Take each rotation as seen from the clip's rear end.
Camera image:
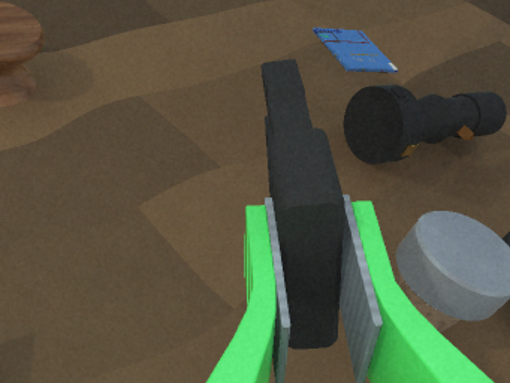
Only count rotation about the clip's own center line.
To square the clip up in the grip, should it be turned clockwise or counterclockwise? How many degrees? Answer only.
clockwise, 5°
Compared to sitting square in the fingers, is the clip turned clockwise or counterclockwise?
counterclockwise
